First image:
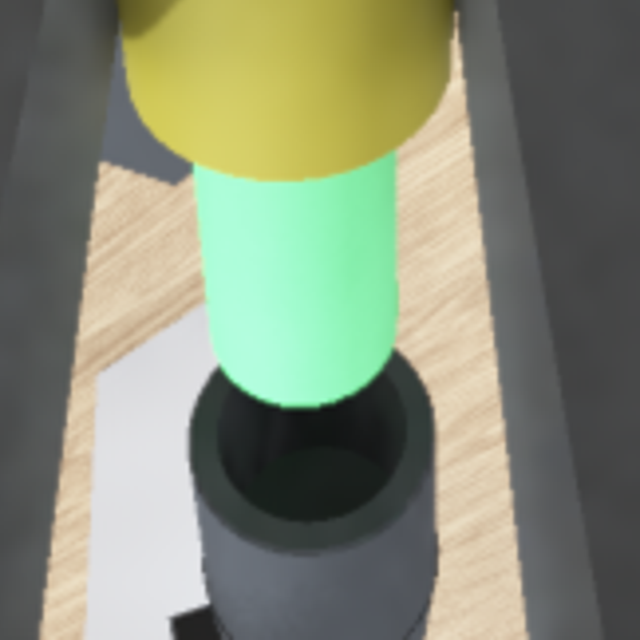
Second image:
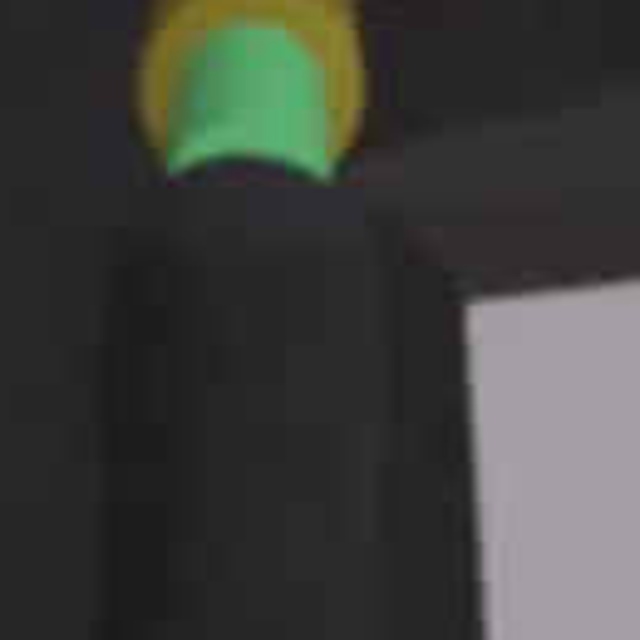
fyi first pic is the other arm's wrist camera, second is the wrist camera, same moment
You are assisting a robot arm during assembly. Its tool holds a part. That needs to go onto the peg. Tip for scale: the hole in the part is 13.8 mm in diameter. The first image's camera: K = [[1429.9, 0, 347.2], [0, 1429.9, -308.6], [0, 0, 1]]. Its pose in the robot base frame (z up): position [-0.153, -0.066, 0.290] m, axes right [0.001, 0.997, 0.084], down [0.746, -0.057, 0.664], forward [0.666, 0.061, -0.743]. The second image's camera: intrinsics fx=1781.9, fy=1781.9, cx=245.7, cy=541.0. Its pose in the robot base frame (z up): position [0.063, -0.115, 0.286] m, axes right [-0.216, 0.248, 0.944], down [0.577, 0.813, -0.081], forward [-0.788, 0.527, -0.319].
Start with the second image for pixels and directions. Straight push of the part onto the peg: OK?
Yes. It's lined up and straight, so push it straight on.
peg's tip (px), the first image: (304, 318)
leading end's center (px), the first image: (311, 427)
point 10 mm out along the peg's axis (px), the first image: (308, 410)
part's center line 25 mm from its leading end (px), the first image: (325, 617)
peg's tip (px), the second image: (247, 203)
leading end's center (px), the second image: (243, 273)
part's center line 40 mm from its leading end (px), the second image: (235, 616)
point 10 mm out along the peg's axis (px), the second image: (245, 258)
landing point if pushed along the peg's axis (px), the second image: (245, 205)
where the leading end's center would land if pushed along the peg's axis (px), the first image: (305, 316)
